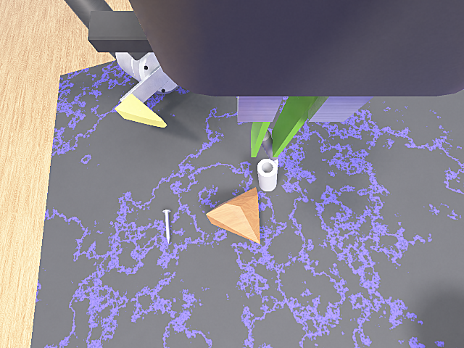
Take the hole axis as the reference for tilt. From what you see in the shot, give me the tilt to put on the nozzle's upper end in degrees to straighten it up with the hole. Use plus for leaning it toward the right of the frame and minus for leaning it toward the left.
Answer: 6.0°
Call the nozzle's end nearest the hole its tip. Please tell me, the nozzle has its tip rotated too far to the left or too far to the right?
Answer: Too far to the right.
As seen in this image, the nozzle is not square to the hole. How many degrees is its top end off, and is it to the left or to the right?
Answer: 6.0 degrees, to the left
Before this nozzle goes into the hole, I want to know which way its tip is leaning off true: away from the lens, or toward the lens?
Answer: Away from the lens
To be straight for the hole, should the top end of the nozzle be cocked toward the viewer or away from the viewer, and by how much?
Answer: Away from the viewer, 14.7°
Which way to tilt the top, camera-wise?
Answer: Away from the camera.
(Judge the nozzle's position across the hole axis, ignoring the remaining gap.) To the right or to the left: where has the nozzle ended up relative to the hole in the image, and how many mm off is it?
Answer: To the right, 10.4 mm
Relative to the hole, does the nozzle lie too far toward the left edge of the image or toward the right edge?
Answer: It lies too far toward the right edge.
